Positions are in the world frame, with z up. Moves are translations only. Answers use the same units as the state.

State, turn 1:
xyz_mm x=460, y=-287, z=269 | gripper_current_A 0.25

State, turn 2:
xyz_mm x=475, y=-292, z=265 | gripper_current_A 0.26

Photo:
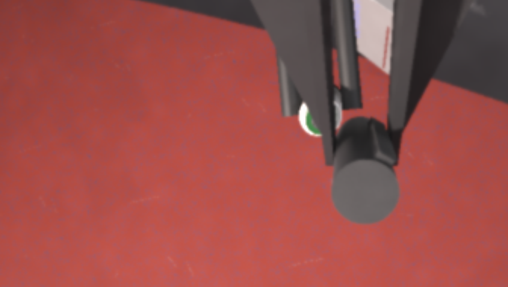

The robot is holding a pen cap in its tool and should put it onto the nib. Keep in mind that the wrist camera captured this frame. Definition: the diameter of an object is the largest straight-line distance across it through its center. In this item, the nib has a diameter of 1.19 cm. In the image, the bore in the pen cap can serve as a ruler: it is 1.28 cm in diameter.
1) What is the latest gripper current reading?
0.26 A
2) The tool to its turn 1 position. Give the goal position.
x=460, y=-287, z=269
